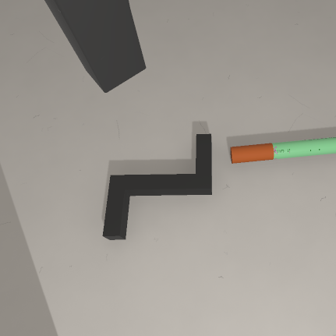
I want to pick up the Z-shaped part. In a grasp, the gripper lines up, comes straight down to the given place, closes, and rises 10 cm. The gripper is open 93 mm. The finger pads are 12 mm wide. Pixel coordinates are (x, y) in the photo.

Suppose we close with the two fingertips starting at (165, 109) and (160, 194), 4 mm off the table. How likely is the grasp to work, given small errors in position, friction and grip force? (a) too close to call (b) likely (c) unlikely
a
